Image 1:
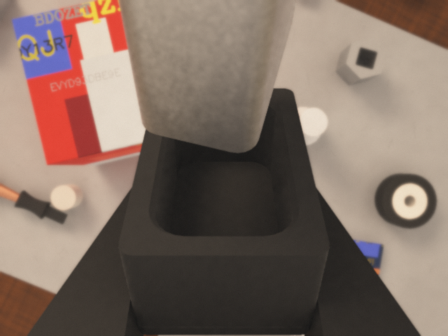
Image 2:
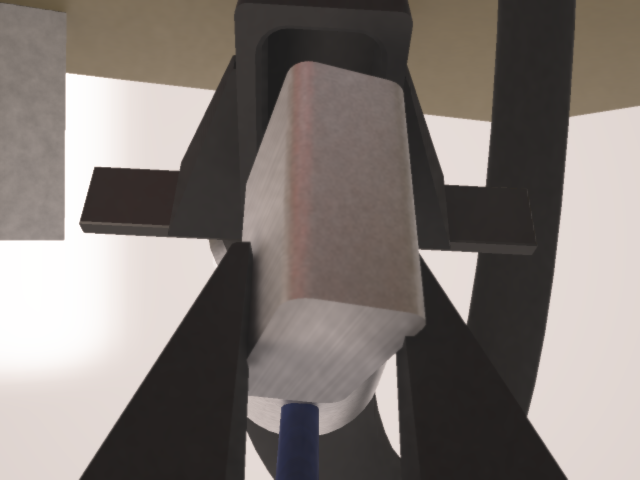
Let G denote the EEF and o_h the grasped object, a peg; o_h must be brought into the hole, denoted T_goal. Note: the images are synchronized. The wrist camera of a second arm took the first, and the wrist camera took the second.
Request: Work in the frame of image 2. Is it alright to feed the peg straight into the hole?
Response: No. Swing the peg's rear end 16 deg toward the viewer, pivoting on its leading end. Roll it 15 deg anticlockwise, as seen from its rear end. Move the peg 6 mm away from the viewer. Then guide it straight in.
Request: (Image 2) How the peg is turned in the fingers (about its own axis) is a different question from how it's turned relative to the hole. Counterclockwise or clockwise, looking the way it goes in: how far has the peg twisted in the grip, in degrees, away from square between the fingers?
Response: clockwise, 18 degrees
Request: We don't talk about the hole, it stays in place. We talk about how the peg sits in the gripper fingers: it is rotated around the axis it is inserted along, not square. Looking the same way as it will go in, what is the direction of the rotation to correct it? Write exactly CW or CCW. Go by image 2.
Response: CCW
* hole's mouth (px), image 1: [224, 153]
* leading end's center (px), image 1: [223, 64]
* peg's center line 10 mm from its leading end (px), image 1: [225, 19]
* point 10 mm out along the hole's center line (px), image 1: [224, 109]
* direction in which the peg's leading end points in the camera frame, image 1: [-0.03, 0.56, 0.83]
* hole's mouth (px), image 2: [317, 128]
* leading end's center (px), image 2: [317, 145]
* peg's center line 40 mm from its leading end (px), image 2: [317, 349]
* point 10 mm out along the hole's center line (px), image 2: [316, 155]
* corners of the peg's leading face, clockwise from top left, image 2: [293, 56], [410, 85], [335, 211], [242, 194]
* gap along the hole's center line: 16 mm
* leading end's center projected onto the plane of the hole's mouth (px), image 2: [318, 102]
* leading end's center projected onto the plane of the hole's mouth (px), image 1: [223, 135]
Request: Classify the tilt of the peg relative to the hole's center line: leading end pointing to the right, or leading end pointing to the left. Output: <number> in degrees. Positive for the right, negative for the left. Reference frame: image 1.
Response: -2
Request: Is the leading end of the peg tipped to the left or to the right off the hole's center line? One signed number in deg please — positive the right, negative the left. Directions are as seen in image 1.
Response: -2
